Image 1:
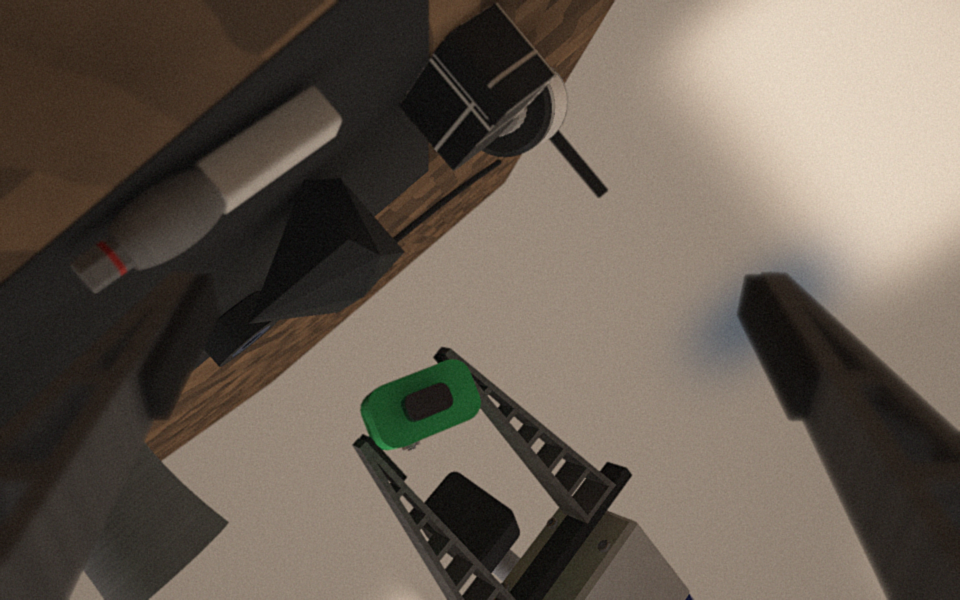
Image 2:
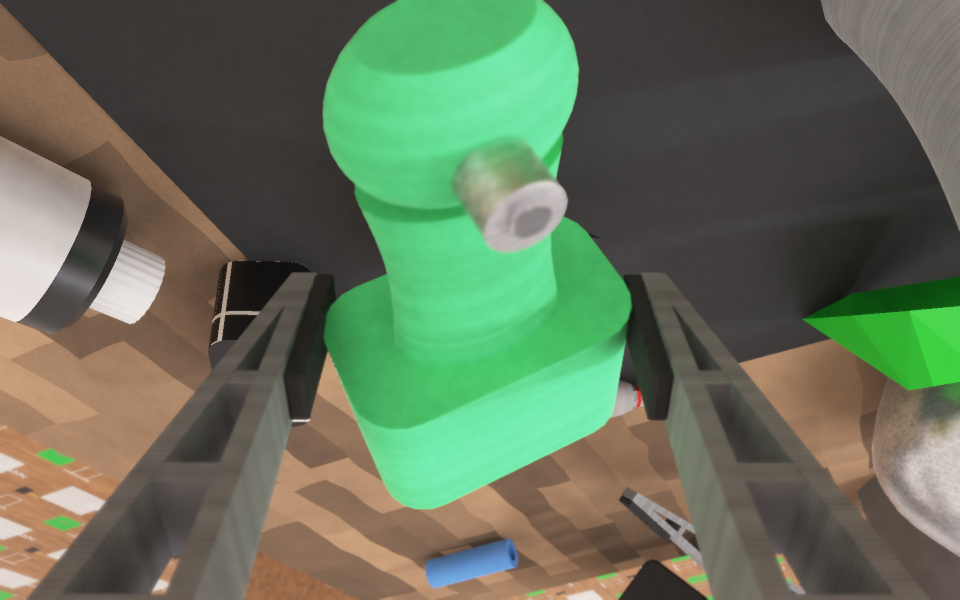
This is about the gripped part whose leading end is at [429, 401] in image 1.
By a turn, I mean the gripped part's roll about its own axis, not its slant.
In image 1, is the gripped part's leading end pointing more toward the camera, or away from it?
toward
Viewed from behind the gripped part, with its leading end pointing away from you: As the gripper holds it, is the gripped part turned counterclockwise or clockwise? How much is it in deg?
counterclockwise, 26.0°
